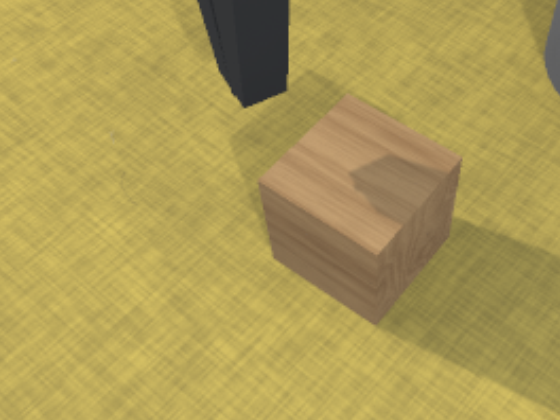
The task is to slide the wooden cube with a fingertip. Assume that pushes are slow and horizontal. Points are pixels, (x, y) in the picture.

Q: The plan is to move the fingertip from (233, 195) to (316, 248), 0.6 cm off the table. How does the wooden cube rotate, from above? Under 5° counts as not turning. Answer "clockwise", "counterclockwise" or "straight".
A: counterclockwise
